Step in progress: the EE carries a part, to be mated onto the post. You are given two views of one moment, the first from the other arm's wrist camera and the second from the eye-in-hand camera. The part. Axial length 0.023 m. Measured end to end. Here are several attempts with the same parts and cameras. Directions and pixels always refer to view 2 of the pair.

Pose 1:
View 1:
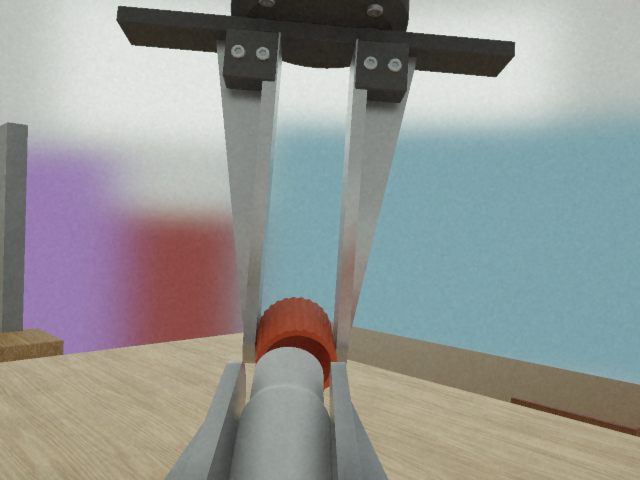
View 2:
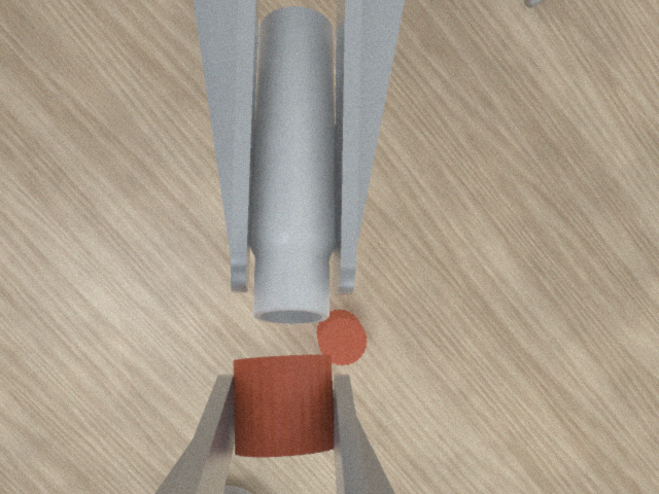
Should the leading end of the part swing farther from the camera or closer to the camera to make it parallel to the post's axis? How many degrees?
5° farther

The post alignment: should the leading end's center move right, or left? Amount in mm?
2.0 mm right

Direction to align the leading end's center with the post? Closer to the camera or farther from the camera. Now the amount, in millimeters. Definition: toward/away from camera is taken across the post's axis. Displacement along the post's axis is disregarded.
4.6 mm closer
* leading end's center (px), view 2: (282, 357)

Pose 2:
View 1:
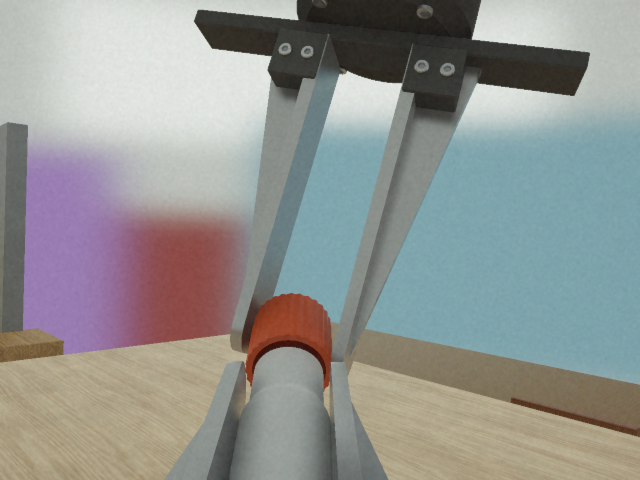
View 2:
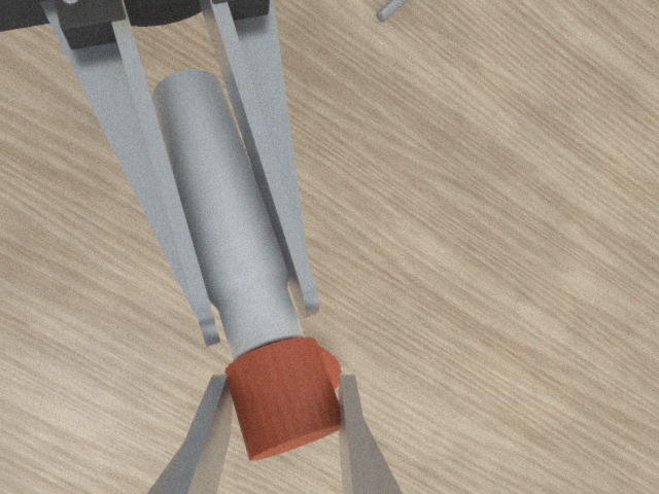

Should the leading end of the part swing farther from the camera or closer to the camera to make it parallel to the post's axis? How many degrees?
0°

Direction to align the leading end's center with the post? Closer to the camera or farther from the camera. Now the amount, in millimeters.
0.3 mm farther
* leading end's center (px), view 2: (271, 356)

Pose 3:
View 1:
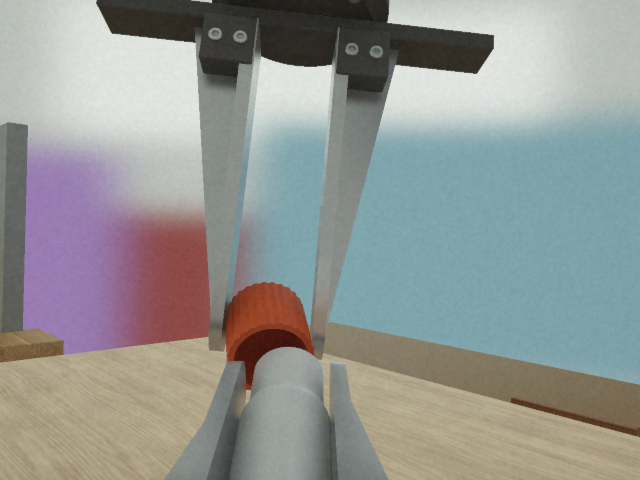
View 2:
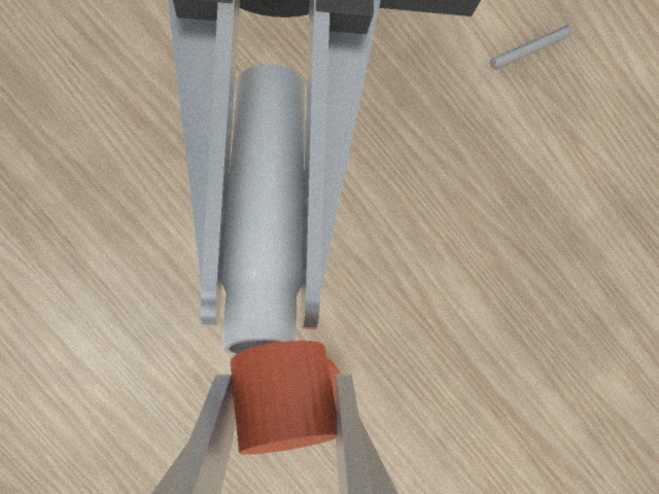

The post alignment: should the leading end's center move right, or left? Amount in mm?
5.1 mm left

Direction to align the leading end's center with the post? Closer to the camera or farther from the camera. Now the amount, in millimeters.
3.4 mm farther
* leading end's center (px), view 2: (278, 354)

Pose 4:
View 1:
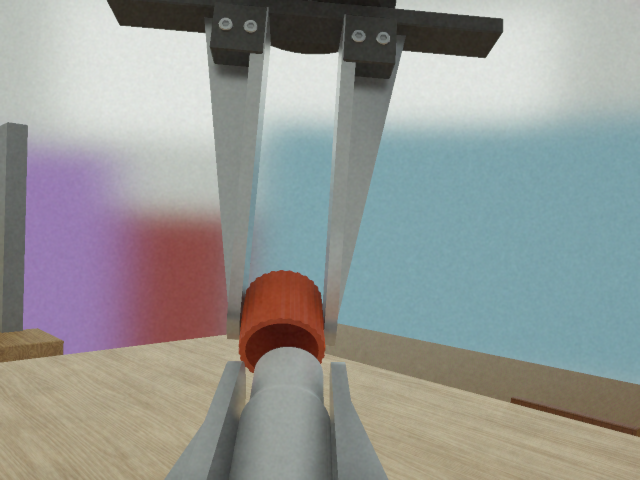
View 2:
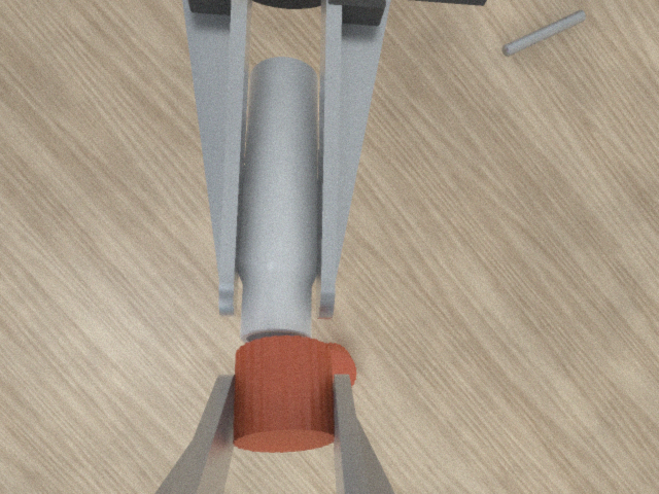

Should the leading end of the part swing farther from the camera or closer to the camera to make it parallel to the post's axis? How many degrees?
8° closer

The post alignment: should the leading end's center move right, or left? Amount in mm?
2.2 mm left

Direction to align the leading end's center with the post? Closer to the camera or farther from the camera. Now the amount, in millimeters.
4.5 mm farther
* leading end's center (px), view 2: (283, 353)
